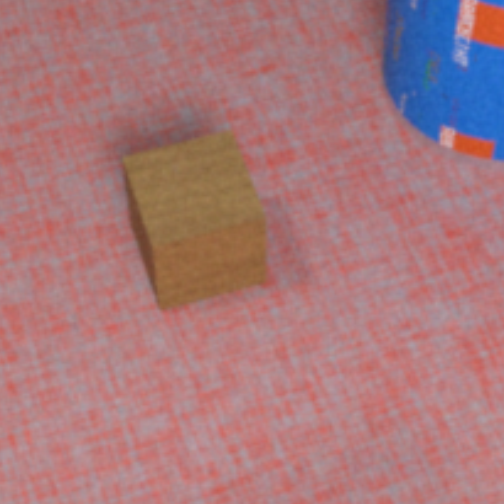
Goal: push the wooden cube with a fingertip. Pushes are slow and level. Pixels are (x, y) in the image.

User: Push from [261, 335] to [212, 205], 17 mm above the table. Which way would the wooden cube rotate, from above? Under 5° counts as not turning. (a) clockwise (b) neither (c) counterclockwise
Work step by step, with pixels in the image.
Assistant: In the image, it goes mostly up.
The center of mass is at [195, 221].
The push's line passes right of the center of mass.
Pushing up, right of the center of mass, turns it counterclockwise.
Answer: c
